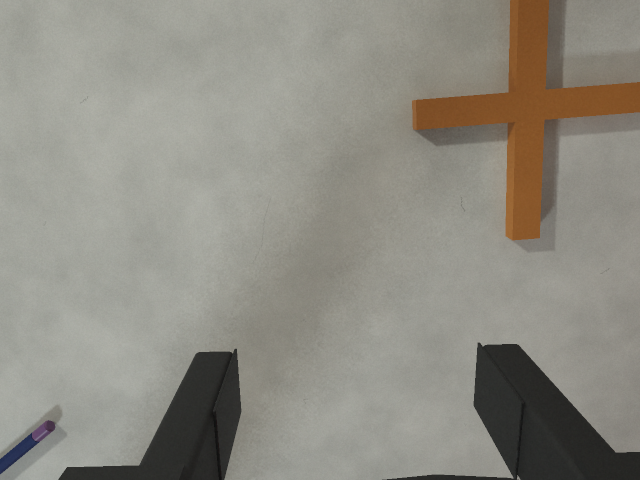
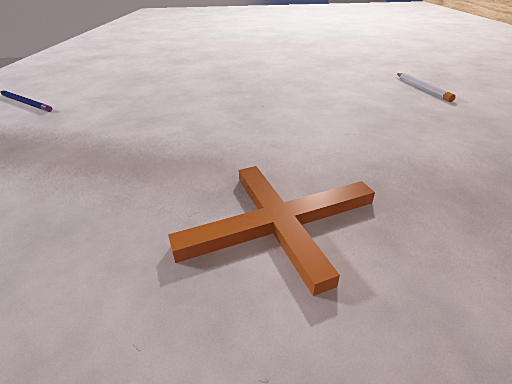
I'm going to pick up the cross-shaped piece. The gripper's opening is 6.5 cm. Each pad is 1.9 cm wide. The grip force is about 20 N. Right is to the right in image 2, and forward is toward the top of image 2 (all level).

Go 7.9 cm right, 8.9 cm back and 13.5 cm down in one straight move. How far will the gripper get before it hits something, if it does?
All the way
